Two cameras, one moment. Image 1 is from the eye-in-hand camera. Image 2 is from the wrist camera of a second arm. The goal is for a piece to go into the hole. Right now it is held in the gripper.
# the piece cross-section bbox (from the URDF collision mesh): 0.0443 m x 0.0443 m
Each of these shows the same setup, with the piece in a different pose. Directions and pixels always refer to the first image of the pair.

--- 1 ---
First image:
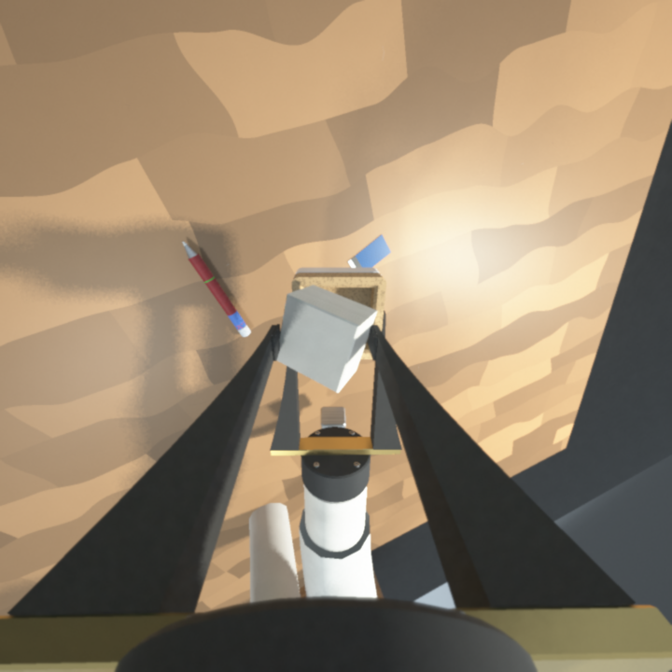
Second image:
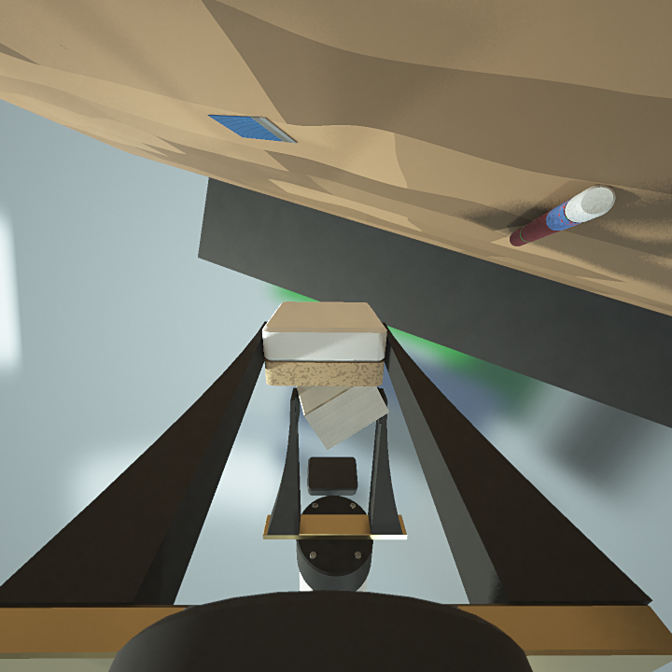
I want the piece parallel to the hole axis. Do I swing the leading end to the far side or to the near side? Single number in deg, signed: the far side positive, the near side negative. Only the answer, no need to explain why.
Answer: -8

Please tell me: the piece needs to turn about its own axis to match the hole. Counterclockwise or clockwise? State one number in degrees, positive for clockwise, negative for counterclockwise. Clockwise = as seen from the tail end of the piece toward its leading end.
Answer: -14

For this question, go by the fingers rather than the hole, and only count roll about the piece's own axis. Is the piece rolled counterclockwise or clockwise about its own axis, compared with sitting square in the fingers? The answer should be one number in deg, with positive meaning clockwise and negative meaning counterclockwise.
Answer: 15
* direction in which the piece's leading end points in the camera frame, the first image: [0.45, -0.33, 0.83]

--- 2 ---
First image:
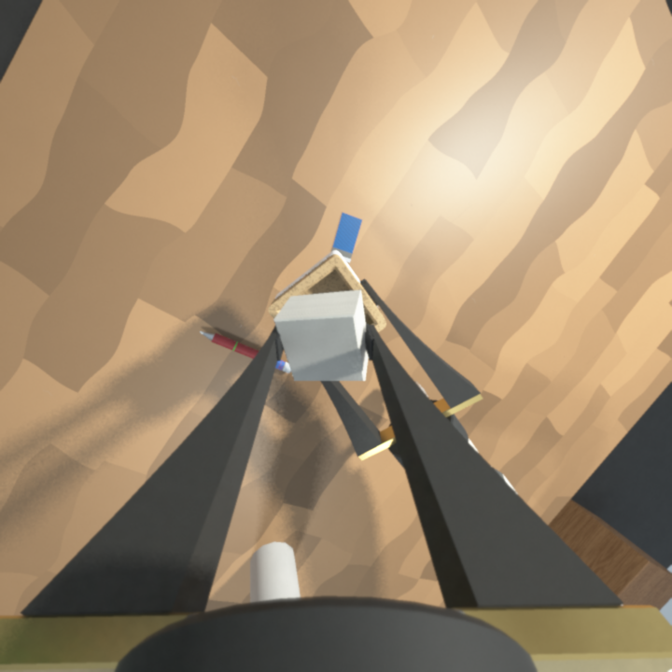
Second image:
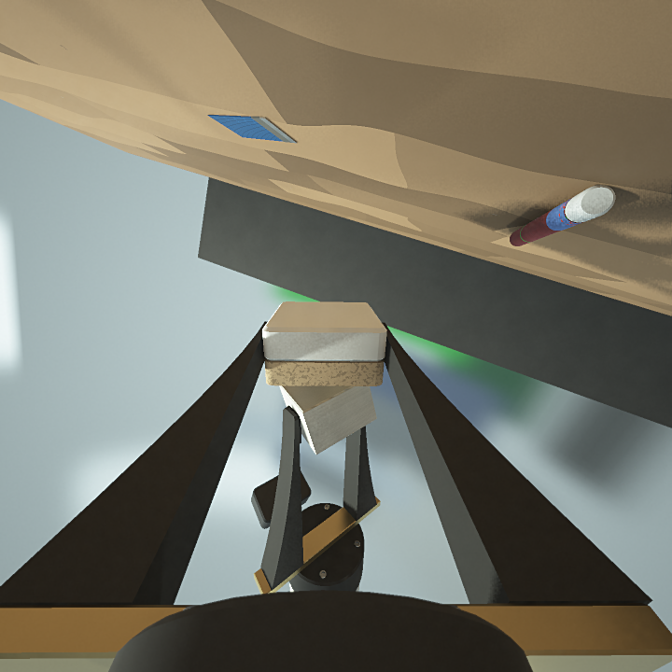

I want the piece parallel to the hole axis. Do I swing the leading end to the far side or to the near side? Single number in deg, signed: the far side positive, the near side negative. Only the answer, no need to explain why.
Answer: 9

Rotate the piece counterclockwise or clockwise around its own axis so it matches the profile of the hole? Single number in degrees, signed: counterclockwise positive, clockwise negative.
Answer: 27

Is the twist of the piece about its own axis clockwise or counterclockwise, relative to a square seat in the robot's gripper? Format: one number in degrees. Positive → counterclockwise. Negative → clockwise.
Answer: 11
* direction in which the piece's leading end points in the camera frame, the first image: [0.20, -0.55, 0.81]

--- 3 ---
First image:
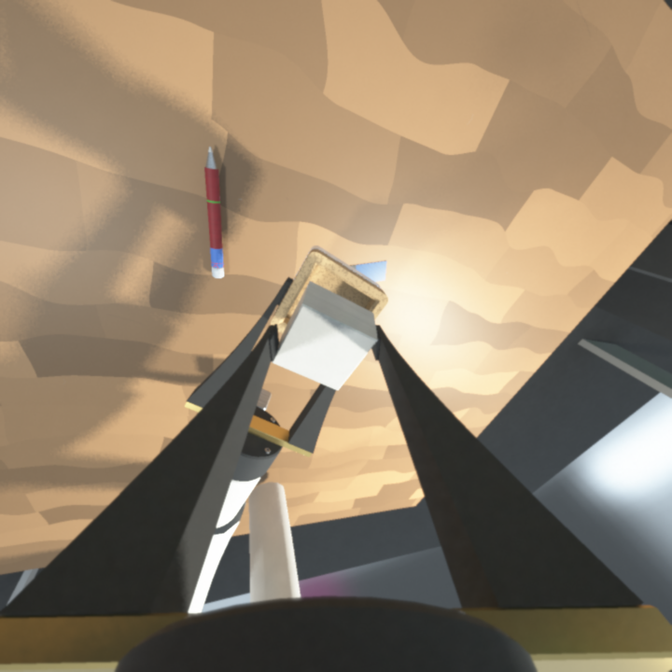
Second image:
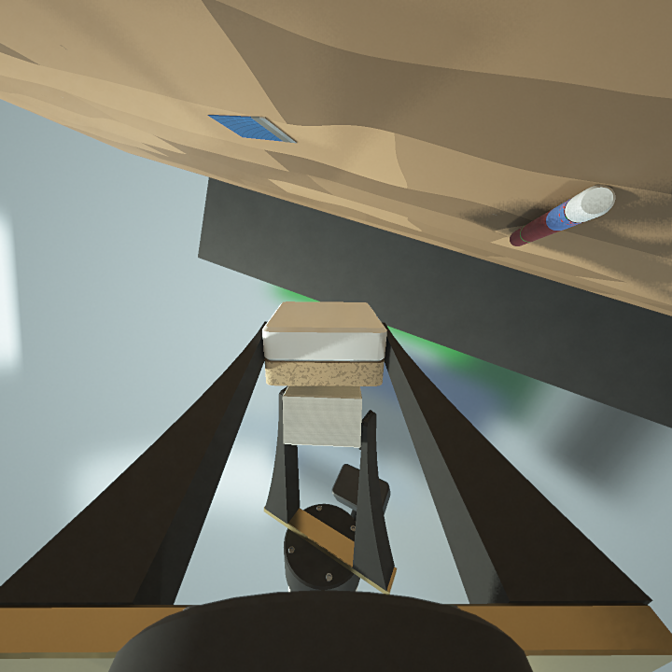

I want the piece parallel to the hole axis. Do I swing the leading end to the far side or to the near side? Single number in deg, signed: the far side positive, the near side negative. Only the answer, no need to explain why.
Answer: 8

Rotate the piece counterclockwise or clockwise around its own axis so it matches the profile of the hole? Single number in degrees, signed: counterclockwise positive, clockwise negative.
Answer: -4

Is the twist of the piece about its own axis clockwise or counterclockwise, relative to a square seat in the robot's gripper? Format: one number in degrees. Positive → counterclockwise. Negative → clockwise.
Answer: -27
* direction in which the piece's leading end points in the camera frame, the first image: [0.07, -0.56, 0.82]

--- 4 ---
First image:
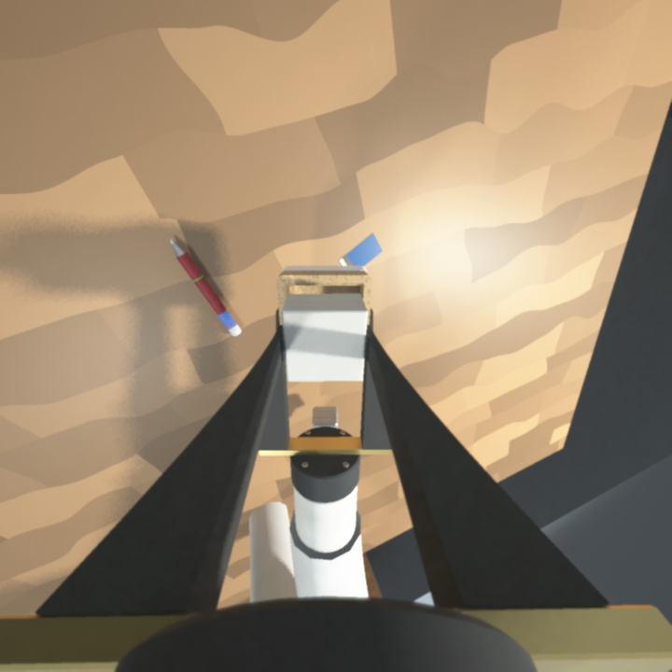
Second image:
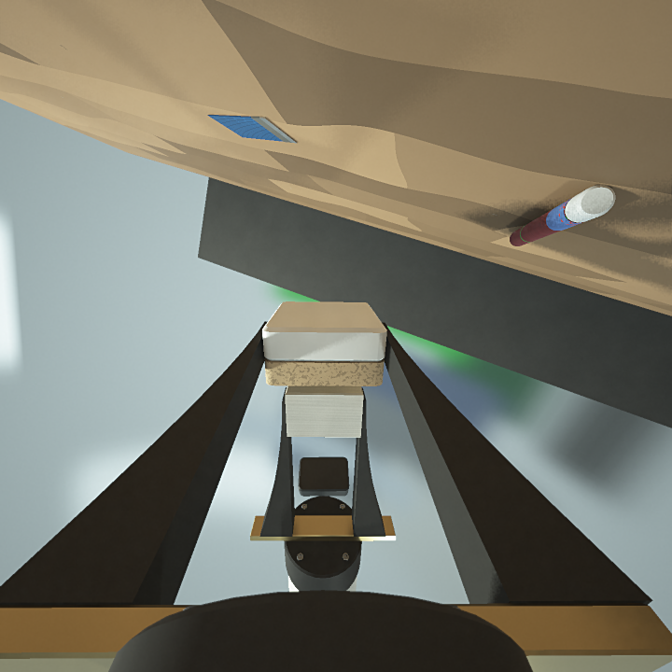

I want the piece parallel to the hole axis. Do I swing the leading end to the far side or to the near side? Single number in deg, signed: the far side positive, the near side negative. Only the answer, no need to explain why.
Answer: 0

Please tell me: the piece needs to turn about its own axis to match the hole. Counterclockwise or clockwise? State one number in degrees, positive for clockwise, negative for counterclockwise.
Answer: 0

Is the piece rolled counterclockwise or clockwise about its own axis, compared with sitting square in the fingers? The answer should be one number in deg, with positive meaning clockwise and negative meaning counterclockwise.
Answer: 0
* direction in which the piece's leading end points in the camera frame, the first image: [-0.01, -0.44, 0.90]

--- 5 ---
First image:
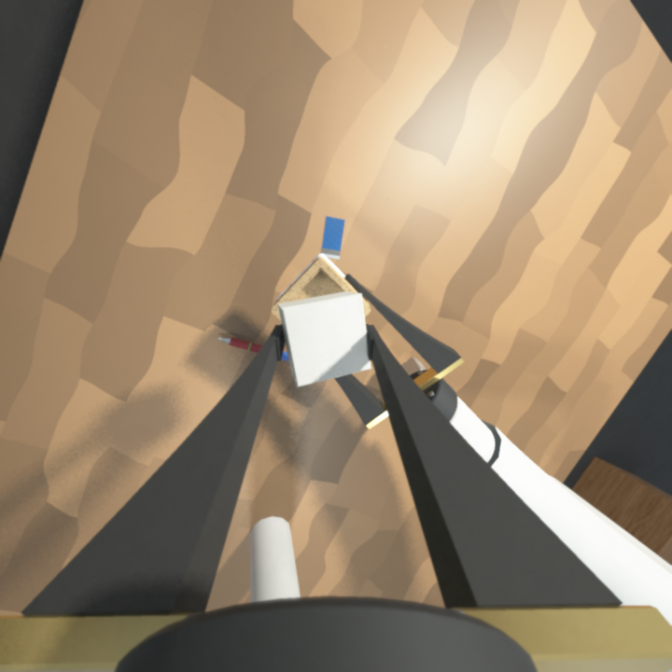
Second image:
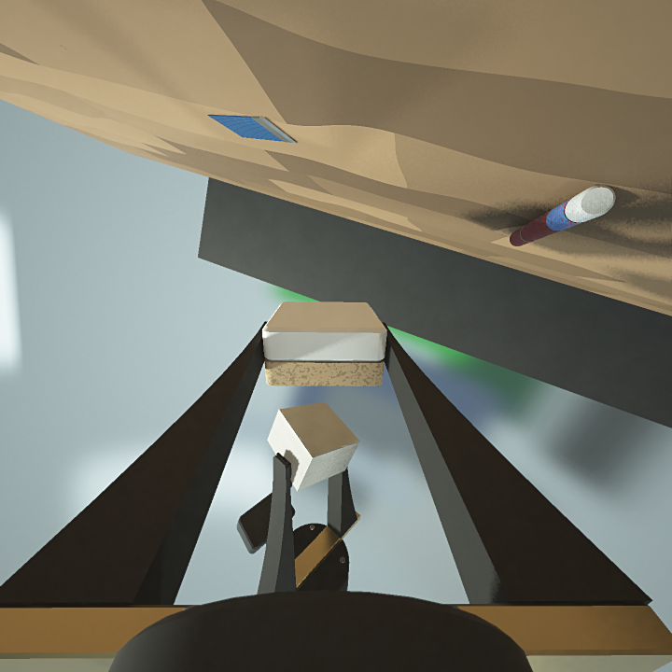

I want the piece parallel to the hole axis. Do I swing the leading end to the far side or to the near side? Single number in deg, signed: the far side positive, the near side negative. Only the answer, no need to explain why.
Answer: -16

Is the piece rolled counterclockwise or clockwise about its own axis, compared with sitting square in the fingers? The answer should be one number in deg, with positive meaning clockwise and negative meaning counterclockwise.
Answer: -9
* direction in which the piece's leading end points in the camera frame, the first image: [-0.25, -0.19, 0.95]

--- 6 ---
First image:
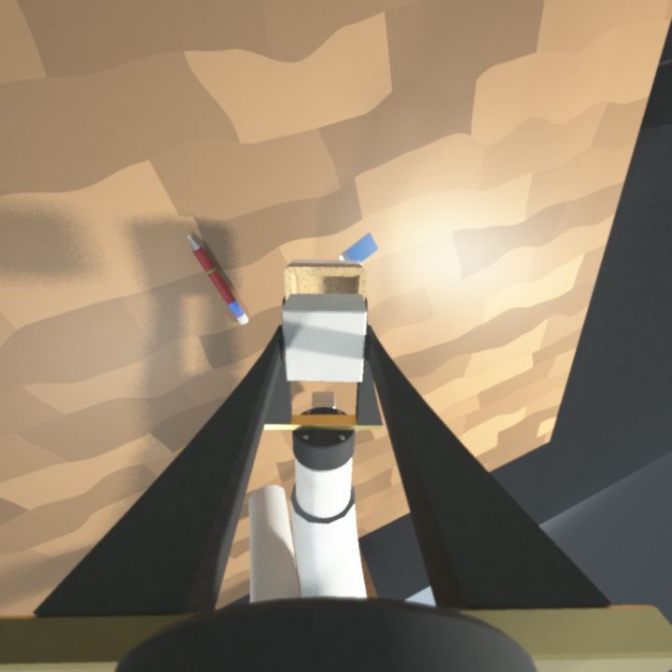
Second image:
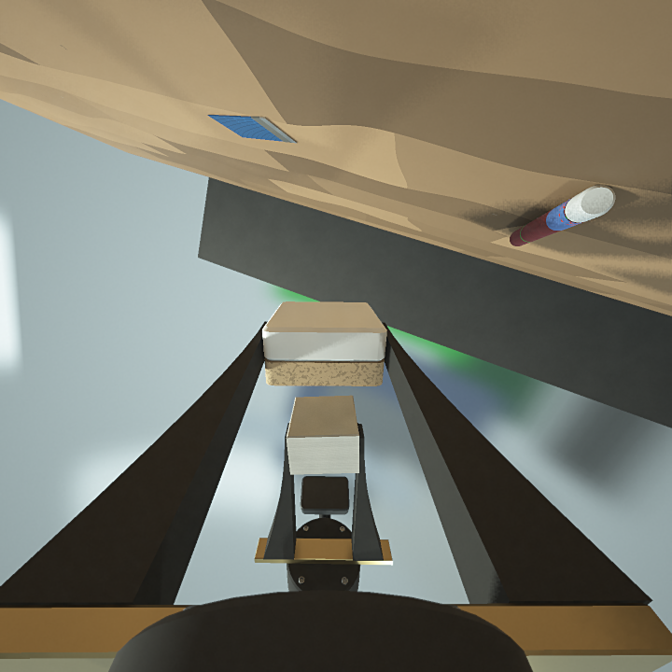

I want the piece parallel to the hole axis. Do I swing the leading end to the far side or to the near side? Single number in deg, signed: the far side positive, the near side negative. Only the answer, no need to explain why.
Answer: 0

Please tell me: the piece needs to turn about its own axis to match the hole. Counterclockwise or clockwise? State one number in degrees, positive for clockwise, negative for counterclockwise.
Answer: 1

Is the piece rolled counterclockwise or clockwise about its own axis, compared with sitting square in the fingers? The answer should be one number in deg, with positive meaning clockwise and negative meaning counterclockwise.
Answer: 0
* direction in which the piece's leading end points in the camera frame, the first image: [0.04, -0.44, 0.90]
